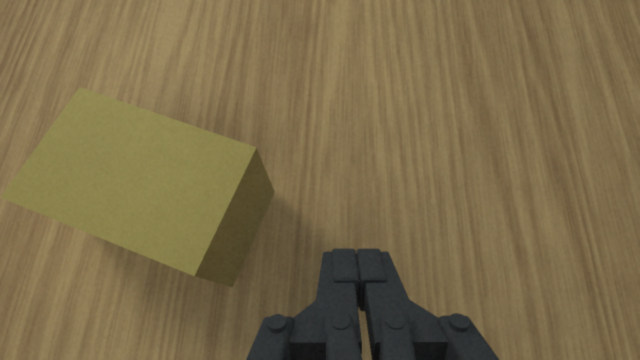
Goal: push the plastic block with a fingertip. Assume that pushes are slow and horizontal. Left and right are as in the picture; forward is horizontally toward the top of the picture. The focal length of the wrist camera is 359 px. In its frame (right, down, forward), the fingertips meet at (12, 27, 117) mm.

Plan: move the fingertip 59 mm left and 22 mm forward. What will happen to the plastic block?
It slides along with almost no turn.

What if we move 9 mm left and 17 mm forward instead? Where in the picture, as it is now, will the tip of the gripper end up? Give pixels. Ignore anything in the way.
(327, 213)

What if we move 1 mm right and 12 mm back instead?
(359, 300)

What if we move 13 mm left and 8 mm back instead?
(314, 288)

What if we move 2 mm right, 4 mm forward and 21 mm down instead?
(356, 261)

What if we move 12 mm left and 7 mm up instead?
(318, 260)

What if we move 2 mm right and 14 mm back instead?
(363, 308)

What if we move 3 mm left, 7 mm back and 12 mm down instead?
(345, 289)

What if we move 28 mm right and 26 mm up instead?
(473, 249)
